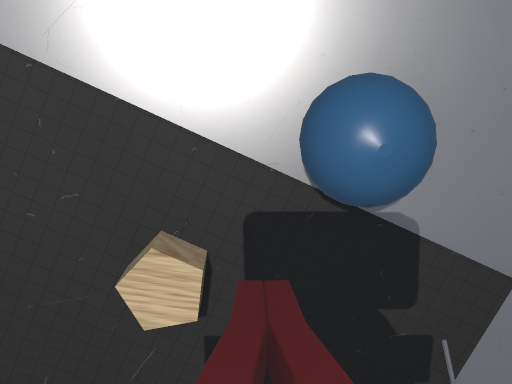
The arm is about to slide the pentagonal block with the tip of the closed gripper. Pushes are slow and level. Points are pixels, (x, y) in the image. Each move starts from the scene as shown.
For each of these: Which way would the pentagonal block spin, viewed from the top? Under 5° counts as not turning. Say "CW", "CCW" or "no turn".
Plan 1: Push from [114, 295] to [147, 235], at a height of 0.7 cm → CW
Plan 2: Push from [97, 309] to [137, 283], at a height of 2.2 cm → CW
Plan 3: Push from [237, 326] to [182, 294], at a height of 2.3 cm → no turn
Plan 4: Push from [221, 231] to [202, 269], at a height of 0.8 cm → CW
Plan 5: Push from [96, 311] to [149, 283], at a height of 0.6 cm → no turn
